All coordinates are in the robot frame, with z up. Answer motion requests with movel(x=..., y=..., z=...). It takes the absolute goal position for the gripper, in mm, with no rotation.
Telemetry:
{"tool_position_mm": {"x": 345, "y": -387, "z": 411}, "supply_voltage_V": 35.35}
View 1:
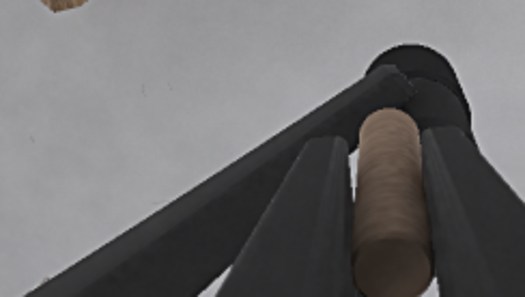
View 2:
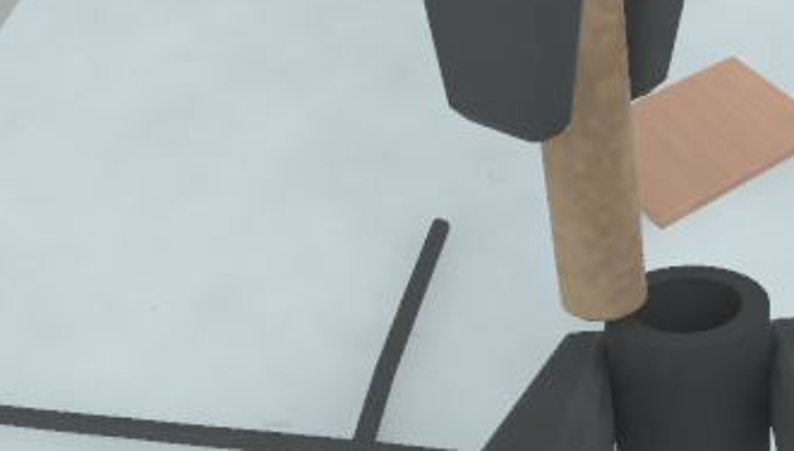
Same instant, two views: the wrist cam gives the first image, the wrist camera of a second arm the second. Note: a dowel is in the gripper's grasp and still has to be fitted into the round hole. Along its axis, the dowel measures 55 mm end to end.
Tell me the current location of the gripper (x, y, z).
{"x": 345, "y": -387, "z": 411}
